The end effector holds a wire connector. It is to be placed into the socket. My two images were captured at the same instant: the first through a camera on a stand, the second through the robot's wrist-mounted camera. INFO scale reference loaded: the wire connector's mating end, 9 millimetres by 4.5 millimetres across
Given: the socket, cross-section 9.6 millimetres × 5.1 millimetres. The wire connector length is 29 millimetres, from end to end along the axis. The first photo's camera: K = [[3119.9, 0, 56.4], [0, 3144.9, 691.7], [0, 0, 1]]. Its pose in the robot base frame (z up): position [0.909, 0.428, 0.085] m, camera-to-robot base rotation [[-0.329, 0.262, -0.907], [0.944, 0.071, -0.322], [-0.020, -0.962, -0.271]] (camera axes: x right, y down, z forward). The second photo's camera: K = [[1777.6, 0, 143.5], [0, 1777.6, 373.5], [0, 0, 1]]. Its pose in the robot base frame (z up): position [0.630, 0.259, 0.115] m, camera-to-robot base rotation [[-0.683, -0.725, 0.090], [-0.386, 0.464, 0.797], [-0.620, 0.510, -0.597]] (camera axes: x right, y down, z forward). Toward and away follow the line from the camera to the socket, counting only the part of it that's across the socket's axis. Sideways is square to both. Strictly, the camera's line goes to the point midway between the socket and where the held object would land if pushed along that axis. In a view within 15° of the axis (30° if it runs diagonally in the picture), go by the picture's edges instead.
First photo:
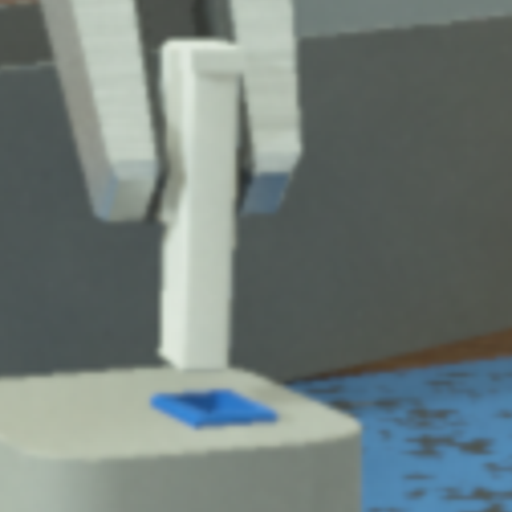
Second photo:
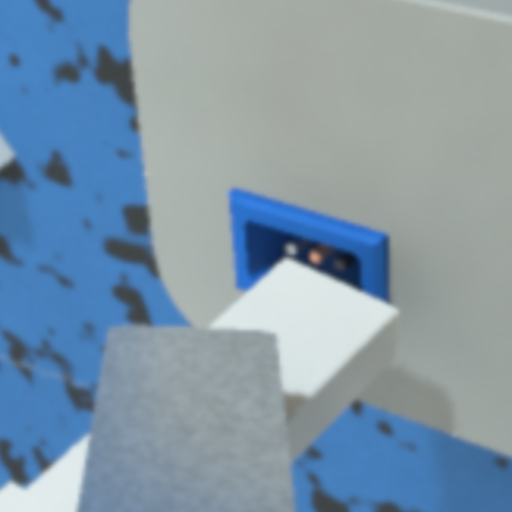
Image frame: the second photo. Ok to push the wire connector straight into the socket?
Not yet. Tilt the wire connector's tail end 2° toward the viewer, pivoting on its tip. Roll it 8° anticlockwise, as seen from its tail end. Move the wire connector 3.7 mm toward the top of the picture and 3.3 mm away from the viewer. Then guide it straight in.
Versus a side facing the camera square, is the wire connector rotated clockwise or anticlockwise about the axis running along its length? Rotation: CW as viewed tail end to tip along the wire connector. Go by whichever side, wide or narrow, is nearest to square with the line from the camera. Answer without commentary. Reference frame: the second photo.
Anticlockwise
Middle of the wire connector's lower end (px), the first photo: (194, 363)
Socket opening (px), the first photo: (213, 402)
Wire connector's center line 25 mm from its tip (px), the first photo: (204, 86)
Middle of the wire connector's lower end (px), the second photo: (341, 306)
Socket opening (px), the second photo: (302, 267)
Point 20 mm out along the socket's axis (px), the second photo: (118, 422)
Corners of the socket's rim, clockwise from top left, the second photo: (243, 218), (360, 254), (363, 318), (248, 279)
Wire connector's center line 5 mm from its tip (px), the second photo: (298, 347)
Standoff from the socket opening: 2.7 mm
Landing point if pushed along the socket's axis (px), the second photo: (363, 286)
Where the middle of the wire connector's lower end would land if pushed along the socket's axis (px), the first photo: (194, 393)
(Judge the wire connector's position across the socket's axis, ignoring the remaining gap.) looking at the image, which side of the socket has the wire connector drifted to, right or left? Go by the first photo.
left
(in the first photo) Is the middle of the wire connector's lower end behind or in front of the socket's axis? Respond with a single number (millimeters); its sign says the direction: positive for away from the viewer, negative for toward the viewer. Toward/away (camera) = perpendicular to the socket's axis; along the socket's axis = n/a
4.6
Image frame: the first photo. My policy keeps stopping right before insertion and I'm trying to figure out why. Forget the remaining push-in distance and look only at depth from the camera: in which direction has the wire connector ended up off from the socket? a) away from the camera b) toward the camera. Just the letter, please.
a
